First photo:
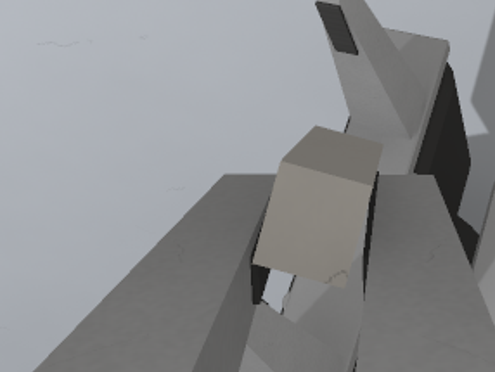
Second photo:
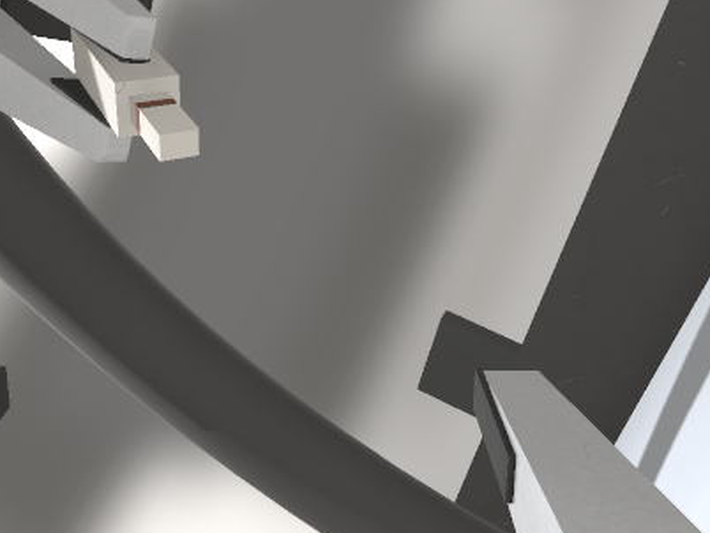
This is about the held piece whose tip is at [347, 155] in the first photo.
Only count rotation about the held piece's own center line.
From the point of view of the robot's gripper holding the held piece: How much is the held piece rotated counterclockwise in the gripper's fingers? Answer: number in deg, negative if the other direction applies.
-15

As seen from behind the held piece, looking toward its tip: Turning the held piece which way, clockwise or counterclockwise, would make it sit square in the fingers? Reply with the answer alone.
Counterclockwise

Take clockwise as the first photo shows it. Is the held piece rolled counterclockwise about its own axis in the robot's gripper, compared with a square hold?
No

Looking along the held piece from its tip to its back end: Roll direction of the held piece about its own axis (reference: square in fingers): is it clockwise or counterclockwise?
Counterclockwise
